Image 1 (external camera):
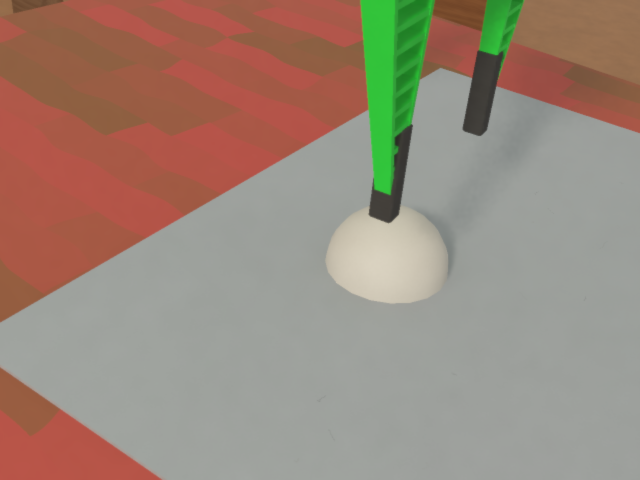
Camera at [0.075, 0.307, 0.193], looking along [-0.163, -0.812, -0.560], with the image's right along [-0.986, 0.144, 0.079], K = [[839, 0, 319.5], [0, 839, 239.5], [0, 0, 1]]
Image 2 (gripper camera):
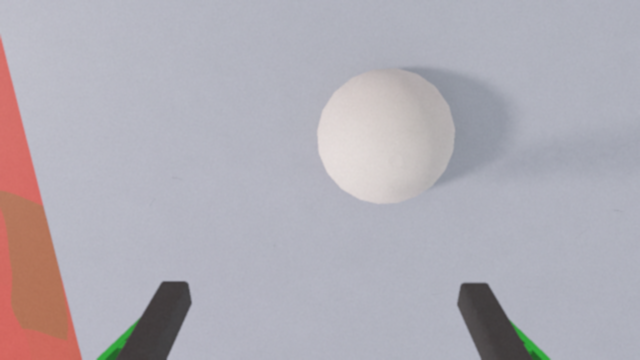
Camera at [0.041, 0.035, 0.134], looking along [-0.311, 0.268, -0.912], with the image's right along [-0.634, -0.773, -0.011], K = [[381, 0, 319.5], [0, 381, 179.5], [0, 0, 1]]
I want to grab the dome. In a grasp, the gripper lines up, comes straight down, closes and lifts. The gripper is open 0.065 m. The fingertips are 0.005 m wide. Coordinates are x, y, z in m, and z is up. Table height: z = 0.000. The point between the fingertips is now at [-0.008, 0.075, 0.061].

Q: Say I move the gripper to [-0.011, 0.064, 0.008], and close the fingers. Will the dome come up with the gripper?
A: No

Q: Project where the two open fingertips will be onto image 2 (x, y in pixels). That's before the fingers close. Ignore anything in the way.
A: [265, 186] and [443, 187]

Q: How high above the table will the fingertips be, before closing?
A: 0.008 m

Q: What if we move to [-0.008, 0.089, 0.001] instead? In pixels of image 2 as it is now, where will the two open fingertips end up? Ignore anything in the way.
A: [214, 207] and [378, 208]

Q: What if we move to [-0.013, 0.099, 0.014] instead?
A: [196, 250] and [368, 251]

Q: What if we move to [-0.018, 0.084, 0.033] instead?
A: [223, 268] and [423, 269]

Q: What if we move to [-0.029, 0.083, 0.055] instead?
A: [231, 339] and [464, 341]

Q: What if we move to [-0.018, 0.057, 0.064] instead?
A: [271, 290] and [551, 291]

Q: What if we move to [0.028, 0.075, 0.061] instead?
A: [71, 192] and [372, 193]
